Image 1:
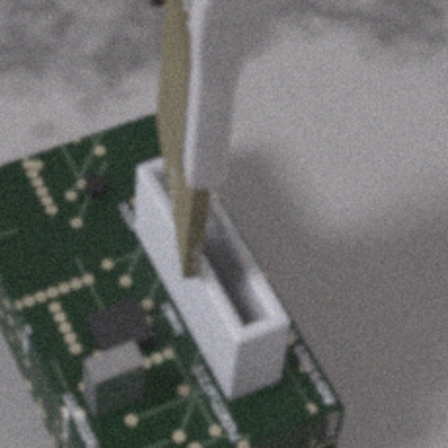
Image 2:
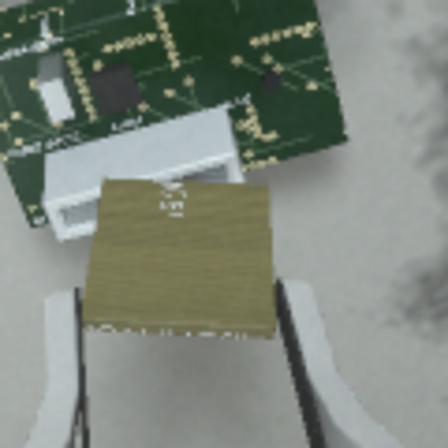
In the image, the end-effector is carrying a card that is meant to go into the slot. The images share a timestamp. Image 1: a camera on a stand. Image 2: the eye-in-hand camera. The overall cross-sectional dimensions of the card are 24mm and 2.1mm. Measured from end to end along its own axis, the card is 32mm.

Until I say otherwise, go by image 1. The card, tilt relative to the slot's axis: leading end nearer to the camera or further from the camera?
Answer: Further
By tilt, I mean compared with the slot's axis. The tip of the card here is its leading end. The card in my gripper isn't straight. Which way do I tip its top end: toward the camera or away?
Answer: Away from the camera.
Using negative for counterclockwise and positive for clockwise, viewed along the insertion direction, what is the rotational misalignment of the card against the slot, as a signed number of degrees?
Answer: +17°
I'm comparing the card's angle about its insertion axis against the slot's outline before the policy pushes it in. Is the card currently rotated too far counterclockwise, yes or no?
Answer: No.
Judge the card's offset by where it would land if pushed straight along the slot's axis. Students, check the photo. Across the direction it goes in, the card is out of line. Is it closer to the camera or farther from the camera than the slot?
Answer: Farther
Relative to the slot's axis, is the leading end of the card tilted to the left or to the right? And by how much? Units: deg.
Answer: Left, 1 deg
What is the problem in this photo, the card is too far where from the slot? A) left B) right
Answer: A
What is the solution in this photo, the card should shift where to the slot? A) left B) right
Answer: B
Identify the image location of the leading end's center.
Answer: [177, 195]
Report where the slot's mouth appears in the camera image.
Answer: [211, 240]
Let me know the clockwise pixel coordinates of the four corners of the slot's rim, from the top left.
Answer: [156, 171], [181, 162], [270, 314], [244, 324]
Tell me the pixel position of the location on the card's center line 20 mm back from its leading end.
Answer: [185, 109]
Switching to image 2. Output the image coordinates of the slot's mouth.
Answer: [145, 199]
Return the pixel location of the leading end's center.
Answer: [185, 186]
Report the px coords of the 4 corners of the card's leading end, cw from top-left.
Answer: [103, 177], [269, 183], [268, 196], [103, 189]
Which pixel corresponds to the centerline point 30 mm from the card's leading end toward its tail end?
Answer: [178, 319]
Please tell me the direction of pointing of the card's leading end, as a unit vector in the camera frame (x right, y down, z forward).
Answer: [0.13, -0.47, 0.87]
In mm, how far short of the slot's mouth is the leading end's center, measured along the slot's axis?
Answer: 2.4 mm
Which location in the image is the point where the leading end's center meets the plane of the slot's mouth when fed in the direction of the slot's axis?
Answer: [184, 177]
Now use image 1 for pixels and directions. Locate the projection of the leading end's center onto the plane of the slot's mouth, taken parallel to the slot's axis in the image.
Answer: [176, 206]
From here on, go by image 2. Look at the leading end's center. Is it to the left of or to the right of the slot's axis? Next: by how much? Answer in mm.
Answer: Right, 6.1 mm
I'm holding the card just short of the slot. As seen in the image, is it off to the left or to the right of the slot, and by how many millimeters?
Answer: To the right, 6.1 mm
